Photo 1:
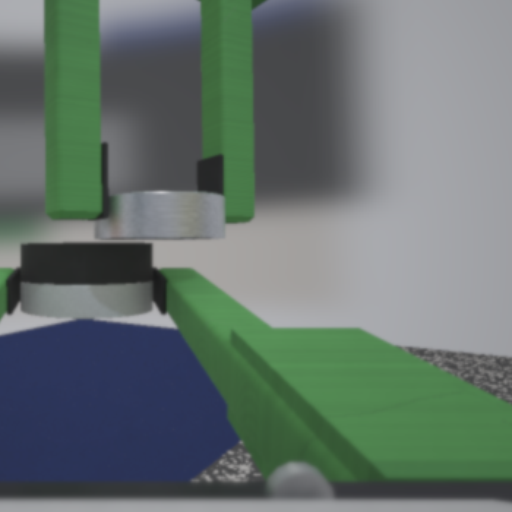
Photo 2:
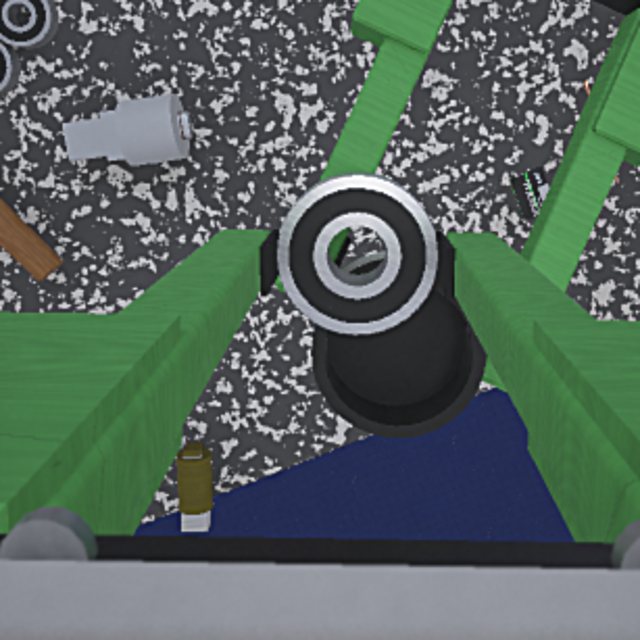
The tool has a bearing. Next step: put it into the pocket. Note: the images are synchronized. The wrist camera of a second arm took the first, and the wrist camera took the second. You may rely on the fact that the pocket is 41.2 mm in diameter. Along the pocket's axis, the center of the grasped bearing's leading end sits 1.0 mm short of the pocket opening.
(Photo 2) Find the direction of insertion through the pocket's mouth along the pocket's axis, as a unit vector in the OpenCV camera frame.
[0.01, -0.10, 0.99]

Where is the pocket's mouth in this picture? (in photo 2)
(398, 354)

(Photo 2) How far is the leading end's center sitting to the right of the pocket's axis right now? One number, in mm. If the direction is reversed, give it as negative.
-8.0

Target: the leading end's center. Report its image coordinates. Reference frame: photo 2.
(357, 246)

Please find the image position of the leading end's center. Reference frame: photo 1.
(158, 238)

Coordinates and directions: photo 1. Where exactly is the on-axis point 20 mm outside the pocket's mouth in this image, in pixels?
(86, 189)

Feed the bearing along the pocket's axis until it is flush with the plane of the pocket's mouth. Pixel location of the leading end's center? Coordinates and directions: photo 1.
(158, 241)

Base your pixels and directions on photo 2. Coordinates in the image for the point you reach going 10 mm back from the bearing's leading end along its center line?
(357, 254)

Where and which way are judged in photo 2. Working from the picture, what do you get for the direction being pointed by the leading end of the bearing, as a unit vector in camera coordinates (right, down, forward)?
[0.01, -0.10, 1.00]

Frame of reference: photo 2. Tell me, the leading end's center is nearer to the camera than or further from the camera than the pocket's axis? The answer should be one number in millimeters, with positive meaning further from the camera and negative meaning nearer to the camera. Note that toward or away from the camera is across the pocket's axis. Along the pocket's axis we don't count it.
-31.3

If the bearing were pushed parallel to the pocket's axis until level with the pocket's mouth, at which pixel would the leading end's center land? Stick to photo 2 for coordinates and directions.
(357, 246)

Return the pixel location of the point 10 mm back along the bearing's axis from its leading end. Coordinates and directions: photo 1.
(158, 207)

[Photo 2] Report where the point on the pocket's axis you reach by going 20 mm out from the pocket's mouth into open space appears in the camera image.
(403, 384)

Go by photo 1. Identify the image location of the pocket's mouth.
(86, 243)

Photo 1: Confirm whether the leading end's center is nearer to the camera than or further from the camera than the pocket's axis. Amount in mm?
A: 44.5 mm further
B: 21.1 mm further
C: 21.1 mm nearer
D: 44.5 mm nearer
C

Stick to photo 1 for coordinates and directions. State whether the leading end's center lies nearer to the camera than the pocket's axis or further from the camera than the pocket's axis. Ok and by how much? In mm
Nearer, 21.1 mm
